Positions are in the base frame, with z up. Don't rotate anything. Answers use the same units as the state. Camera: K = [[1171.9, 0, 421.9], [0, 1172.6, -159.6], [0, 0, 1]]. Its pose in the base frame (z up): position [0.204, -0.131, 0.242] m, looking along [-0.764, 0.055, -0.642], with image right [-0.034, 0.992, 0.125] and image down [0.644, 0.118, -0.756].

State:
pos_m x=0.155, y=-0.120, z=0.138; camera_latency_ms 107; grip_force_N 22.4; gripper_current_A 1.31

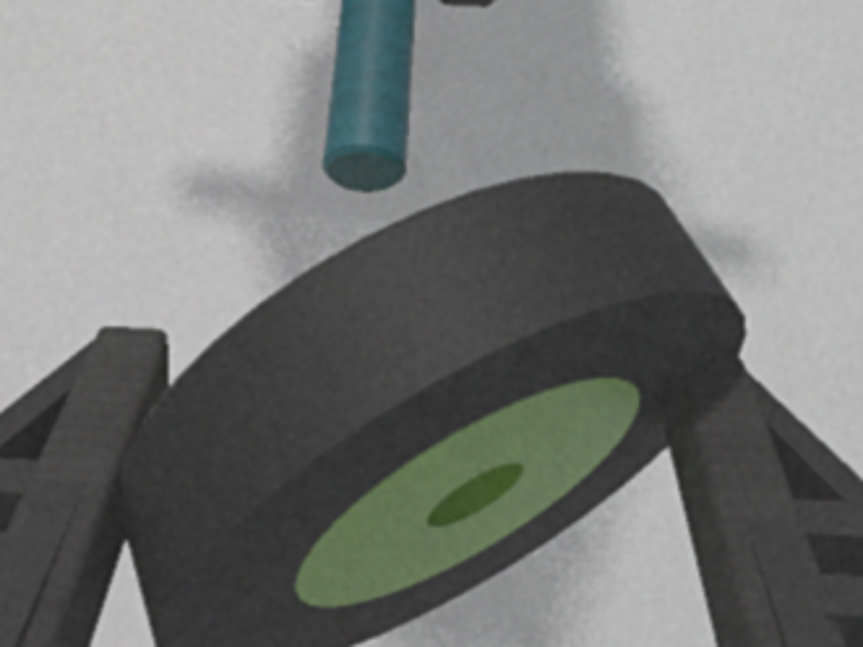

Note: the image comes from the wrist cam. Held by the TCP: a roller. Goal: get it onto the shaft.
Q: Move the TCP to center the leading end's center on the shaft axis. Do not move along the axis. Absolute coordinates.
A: x=0.155, y=-0.126, z=0.137
